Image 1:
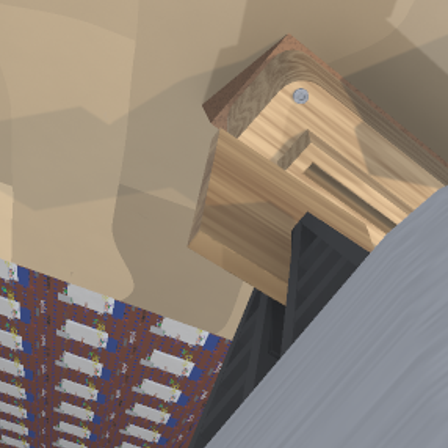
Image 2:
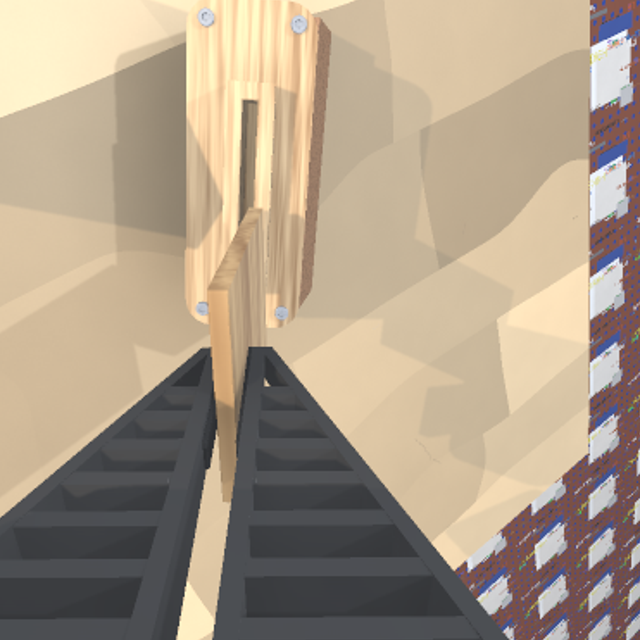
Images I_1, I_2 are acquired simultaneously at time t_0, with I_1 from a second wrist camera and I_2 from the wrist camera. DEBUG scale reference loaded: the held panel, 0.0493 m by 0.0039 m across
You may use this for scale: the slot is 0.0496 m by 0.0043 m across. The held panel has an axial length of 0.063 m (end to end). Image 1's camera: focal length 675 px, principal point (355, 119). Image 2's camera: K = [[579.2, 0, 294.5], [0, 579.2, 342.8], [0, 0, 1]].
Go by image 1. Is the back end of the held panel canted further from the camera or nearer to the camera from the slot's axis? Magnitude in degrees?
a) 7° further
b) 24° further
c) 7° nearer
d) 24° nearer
c
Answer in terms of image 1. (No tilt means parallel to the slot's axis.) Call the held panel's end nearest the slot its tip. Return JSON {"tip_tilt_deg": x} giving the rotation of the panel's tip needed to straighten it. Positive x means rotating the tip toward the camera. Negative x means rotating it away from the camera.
{"tip_tilt_deg": 7}
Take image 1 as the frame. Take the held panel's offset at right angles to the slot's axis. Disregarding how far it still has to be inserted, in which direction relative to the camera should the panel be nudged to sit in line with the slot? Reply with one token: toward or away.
away
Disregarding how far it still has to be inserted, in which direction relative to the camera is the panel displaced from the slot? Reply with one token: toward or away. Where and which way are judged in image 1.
toward
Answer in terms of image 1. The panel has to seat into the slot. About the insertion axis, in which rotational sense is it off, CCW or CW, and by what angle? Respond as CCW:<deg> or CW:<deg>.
CCW:4
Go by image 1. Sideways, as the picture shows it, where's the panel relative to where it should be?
Too far left
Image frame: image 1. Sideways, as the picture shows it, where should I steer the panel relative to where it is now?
Further right
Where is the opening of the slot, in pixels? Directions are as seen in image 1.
(371, 214)
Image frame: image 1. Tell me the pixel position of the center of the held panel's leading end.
(291, 182)
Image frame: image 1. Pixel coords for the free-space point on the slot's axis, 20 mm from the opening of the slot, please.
(385, 253)
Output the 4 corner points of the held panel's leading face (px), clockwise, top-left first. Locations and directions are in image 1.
(220, 127), (365, 224), (357, 234), (211, 138)
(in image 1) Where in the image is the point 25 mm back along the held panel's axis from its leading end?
(295, 221)
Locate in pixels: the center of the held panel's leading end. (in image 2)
(258, 290)
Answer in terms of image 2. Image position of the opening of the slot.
(246, 194)
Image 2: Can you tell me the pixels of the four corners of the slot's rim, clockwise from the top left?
(242, 99), (257, 100), (250, 279), (236, 278)
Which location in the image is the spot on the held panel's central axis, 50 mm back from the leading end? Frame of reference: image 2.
(234, 374)
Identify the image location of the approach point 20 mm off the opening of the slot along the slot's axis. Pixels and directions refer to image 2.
(241, 202)
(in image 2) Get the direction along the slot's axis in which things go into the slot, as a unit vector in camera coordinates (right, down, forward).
[-0.02, -0.35, 0.94]
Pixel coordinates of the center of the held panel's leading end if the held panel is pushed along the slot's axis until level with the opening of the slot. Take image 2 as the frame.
(259, 287)
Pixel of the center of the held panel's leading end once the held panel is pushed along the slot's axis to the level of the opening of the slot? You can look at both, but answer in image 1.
(290, 176)
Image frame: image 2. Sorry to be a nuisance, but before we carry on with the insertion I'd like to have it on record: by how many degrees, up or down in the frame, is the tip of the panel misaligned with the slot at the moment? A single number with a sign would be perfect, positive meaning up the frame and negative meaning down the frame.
+6°
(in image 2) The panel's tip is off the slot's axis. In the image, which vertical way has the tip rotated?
Up
